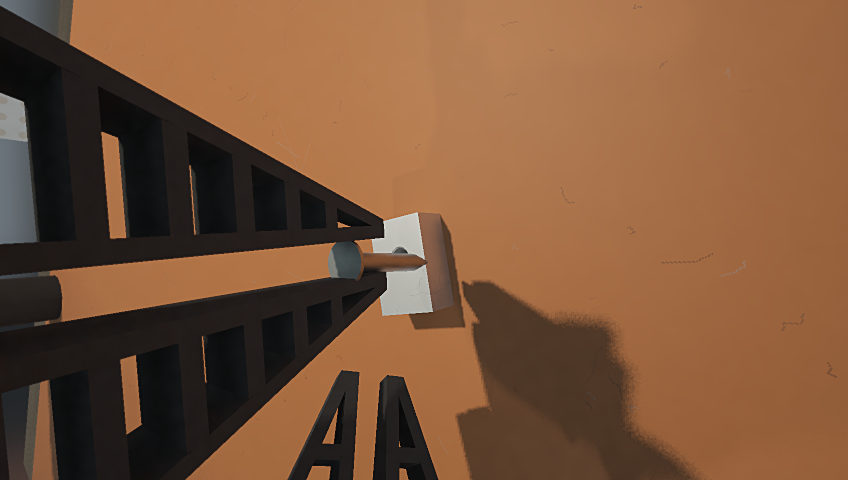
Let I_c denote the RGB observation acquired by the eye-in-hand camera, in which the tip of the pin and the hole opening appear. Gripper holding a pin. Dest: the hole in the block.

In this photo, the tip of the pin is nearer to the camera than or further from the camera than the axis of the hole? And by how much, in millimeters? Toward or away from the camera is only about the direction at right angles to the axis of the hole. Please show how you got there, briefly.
Tip at (427, 262), hole at (399, 258)
Gap along the axis ≈ 1.1 mm
Pushed straight in, it lands at (429, 262)
Its miss has a component of 28.6 px nearer to the camera
Scale that way ≈ 2.49 px/mm
Offset = 28.6 / 2.49 = 11.5 mm
Answer: 11.5 mm nearer
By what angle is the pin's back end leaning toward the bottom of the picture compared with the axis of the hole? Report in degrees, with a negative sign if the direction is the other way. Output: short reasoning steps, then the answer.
Tip at (427, 262)
30 mm back along its center line: (359, 262)
If it were straight, that would be at (359, 270)
The difference has a component of 7.9 px toward the top of the picture
At about 4.01 px/mm, that's 7.9 / 4.01 = 2.0 mm
Its back end leans asin(2.0 / 30) = 4° that way, so its tip points toward the bottom of the picture
Answer: -4
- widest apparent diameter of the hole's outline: 20 px
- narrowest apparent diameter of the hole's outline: 16 px
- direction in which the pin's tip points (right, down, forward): [0.57, 0.04, 0.82]
